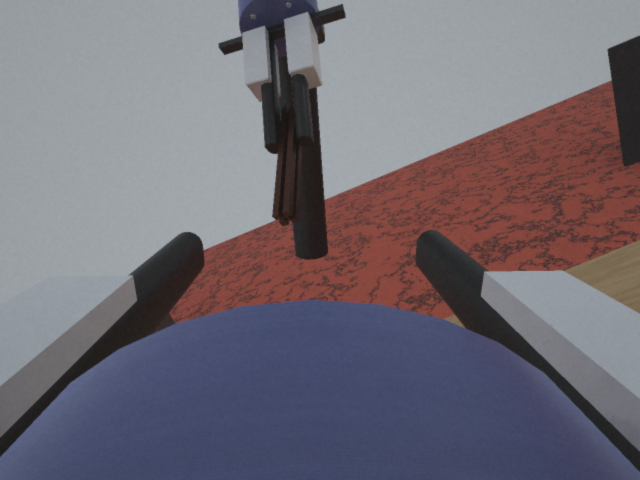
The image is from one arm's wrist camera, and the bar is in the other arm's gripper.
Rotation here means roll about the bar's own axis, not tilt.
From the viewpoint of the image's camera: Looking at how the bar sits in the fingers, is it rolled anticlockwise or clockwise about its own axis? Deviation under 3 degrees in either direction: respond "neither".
anticlockwise

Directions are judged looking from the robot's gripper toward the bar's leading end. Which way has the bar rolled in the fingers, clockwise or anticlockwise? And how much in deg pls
clockwise, 11 degrees

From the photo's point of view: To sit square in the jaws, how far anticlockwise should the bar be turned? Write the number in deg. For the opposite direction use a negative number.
-11
